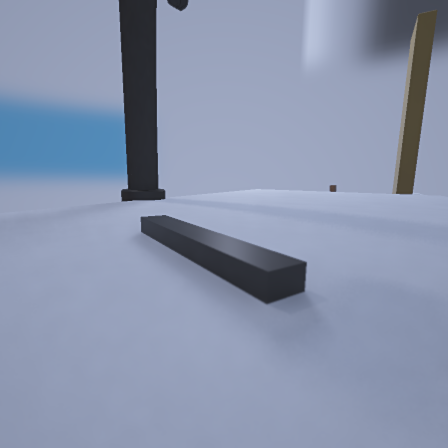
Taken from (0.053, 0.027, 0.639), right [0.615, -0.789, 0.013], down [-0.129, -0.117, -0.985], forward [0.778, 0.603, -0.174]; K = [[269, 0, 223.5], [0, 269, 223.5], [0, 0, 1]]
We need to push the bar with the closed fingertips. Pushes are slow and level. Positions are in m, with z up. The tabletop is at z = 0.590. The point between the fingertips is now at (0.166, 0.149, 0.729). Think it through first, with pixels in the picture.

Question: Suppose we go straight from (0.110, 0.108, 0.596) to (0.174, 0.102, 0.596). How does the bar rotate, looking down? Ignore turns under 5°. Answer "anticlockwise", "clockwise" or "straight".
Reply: Center of mass: (195, 241)
Path: (146, 292) to (251, 256)
Looking along the push, its line passes 0.044 m right of the center of mass.
Pushing on the right turns it counterclockwise.
Answer: anticlockwise
